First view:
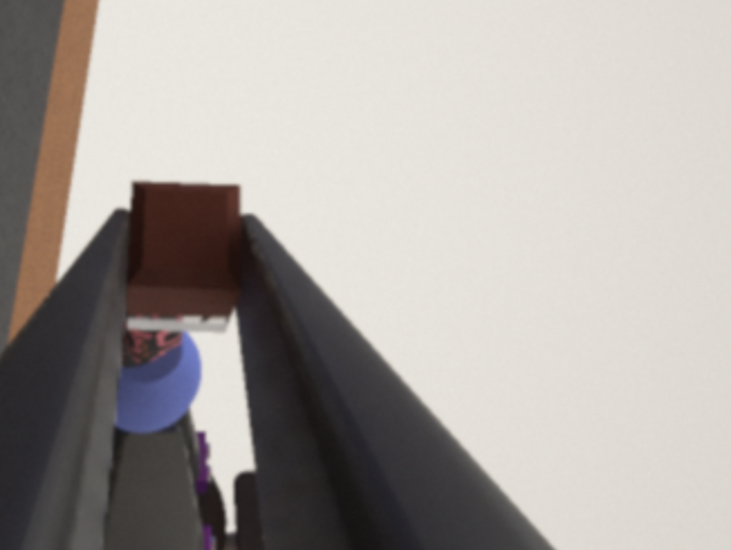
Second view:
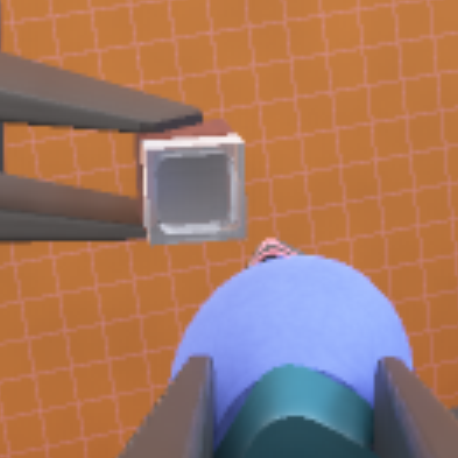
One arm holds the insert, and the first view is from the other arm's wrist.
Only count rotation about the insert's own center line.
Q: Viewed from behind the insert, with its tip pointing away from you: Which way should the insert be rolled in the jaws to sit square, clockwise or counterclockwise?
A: Counterclockwise

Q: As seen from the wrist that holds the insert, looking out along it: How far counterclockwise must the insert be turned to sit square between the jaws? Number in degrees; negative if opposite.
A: 28.7

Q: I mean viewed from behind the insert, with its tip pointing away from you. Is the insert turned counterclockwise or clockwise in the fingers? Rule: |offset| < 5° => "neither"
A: Clockwise
